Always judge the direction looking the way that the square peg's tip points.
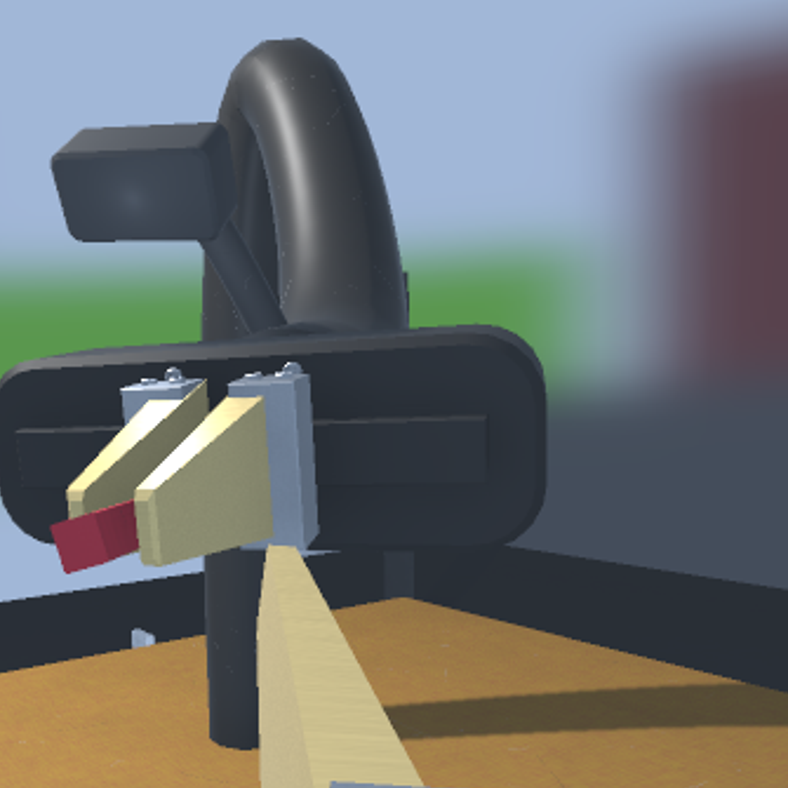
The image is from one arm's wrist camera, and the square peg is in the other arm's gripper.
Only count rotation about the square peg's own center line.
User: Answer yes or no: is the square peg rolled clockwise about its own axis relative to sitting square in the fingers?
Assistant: yes
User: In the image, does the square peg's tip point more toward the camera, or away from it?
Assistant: toward
